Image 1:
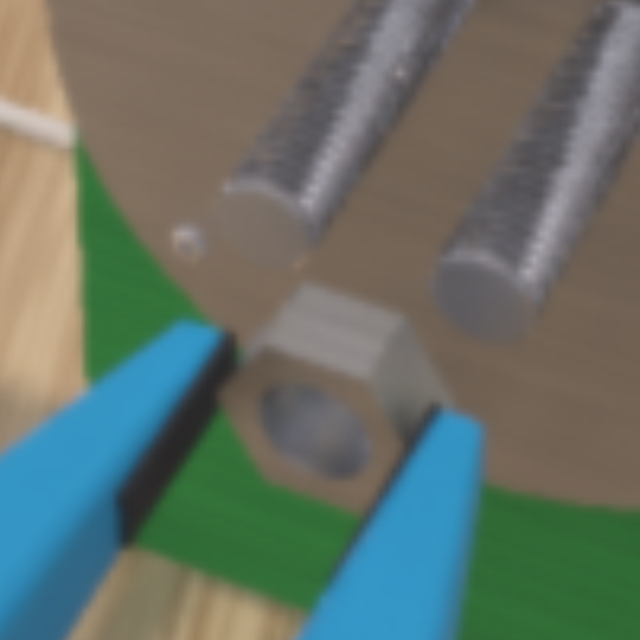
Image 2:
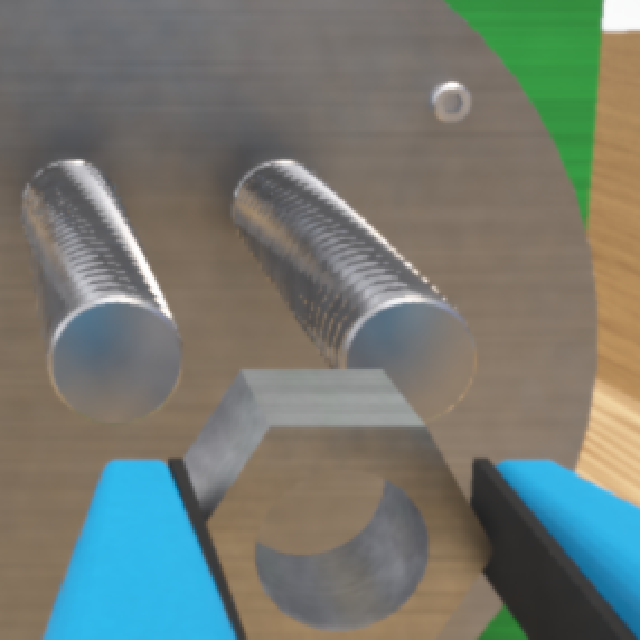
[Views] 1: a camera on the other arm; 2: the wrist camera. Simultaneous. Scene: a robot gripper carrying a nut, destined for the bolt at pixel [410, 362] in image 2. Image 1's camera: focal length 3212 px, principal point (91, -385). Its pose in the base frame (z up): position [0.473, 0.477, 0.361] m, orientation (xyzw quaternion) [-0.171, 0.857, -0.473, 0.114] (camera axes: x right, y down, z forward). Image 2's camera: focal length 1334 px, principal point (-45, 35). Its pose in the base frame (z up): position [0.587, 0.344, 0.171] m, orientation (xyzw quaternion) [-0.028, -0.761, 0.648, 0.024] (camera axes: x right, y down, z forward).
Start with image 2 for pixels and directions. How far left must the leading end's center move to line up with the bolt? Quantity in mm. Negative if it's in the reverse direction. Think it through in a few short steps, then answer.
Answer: Leading end at (305, 482), bolt at (410, 362)
Gap along the axis ≈ 7.7 mm
Pushed straight on, it lands at (281, 437)
Its miss has a component of 124.6 px left
Scale that way ≈ 11.75 px/mm
Offset = 124.6 / 11.75 = 10.6 mm
=> -10.6
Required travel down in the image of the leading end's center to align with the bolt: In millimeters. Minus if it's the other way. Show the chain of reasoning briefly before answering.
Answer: Leading end at (305, 482), bolt at (410, 362)
Gap along the axis ≈ 7.7 mm
Pushed straight on, it lands at (281, 437)
Its miss has a component of 75.2 px down in the image
Scale that way ≈ 11.1 px/mm
Offset = 75.2 / 11.1 = 6.8 mm
=> -6.8
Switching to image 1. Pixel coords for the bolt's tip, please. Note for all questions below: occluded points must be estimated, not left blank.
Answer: (480, 301)
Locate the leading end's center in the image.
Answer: (354, 365)
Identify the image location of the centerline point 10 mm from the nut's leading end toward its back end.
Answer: (314, 429)
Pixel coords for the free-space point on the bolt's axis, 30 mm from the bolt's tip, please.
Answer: (362, 500)
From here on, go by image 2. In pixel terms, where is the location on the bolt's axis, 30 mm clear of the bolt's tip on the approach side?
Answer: (571, 555)
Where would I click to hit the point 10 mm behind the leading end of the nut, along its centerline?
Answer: (341, 549)
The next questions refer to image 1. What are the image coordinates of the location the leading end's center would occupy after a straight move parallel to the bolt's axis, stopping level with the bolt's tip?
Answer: (384, 317)
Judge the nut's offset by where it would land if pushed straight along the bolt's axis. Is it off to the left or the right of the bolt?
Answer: left
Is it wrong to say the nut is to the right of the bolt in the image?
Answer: Yes
